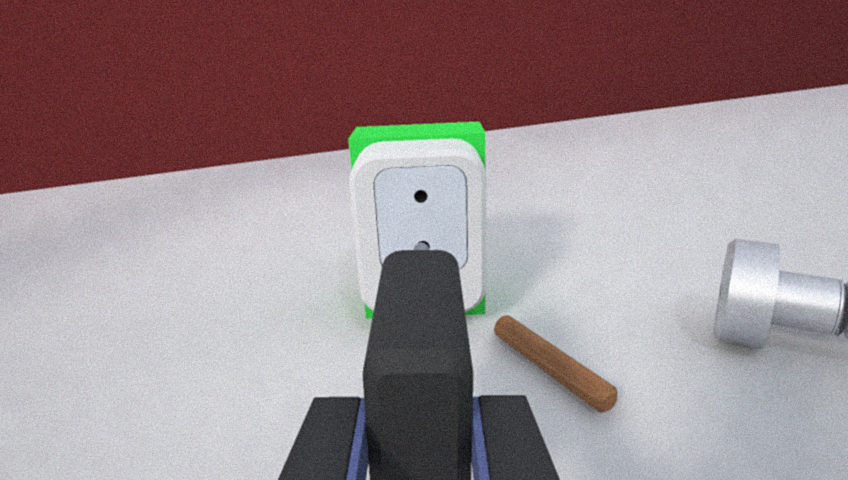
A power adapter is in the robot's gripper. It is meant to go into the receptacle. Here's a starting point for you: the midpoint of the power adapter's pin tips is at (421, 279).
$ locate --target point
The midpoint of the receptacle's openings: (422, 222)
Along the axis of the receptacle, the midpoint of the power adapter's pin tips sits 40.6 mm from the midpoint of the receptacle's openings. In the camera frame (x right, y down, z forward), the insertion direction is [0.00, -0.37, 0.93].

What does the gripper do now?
Shift the power adapter 3 mm toward the viewer. Then guide it straight in.
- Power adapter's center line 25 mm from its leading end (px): (421, 325)
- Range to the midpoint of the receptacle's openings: 18.8 cm
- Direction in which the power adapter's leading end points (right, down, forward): [0.00, -0.37, 0.93]
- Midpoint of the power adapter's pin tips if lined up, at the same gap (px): (421, 270)
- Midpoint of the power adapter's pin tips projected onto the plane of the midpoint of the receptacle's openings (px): (422, 229)
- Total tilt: 0.0°
